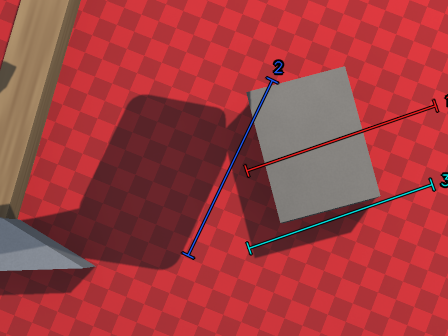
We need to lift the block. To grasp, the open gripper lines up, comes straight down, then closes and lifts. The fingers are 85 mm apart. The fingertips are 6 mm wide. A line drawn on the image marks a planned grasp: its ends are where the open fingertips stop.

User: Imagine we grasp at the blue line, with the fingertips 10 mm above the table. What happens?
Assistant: A finger catches its edge, and pushes it aside.
